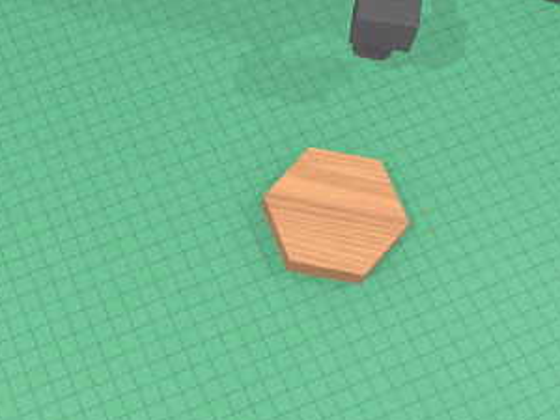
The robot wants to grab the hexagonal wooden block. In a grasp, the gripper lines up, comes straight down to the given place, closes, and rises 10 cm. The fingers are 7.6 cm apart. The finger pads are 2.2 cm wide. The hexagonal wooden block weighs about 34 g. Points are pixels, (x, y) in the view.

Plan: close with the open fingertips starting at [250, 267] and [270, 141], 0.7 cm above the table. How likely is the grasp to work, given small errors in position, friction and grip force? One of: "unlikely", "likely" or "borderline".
unlikely
